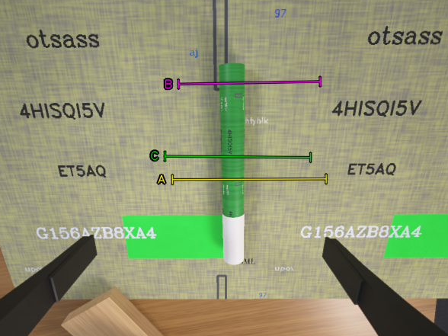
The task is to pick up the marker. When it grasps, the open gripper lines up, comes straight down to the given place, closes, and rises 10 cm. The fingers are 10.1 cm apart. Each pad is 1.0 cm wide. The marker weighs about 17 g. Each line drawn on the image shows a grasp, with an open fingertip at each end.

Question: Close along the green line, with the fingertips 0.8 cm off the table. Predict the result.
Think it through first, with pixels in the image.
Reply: Open fingertips: (164, 156) and (310, 157)
Way in: clear.
The fingers overlap it by 0.8 cm from their tips.
Width at the pads: 1.5 cm
Once gripped, the pads press on it head-on.
Weight: about 17 g
Center of mass: (232, 174), 1.3 cm horizontally from the middle of where it's gripped
The pads can hold that.
Answer: It's held firmly, and lifts cleanly.
